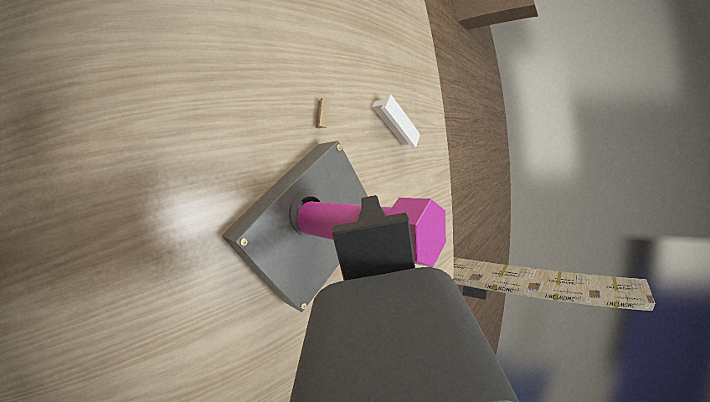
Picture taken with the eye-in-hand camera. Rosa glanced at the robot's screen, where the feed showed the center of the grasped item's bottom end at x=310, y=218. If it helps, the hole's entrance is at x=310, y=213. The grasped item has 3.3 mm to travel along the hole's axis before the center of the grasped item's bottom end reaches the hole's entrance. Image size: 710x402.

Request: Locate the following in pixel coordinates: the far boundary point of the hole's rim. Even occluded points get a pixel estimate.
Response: x=323, y=214
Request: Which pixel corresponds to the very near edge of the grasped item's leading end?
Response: x=297, y=216
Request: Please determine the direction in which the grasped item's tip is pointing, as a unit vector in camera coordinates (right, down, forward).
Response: [-0.72, -0.04, 0.69]
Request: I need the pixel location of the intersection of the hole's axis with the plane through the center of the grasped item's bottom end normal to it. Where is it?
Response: x=312, y=213
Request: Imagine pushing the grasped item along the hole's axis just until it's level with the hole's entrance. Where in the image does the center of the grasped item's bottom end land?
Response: x=308, y=217
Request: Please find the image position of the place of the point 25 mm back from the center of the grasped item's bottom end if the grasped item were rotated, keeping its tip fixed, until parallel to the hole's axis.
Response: x=328, y=220
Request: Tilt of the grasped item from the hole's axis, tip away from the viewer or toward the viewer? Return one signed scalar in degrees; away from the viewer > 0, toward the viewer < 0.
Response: 0.0
